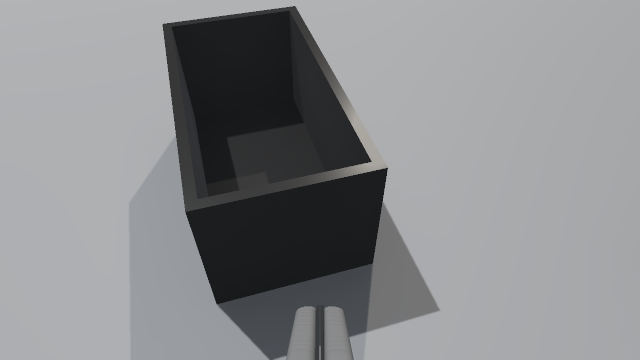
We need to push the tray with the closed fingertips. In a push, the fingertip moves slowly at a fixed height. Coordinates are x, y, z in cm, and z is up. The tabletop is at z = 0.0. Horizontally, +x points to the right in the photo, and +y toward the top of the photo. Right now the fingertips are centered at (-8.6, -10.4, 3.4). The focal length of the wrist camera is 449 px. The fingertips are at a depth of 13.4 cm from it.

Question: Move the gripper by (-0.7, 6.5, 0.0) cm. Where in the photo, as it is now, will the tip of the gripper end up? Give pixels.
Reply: (301, 161)

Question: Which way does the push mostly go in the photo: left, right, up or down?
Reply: up

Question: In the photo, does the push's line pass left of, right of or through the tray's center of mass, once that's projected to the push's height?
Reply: Right of it

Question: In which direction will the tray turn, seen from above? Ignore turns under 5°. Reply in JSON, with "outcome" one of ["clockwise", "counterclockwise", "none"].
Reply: {"outcome": "counterclockwise"}

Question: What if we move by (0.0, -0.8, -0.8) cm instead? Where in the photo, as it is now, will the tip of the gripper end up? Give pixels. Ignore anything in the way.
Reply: (320, 351)
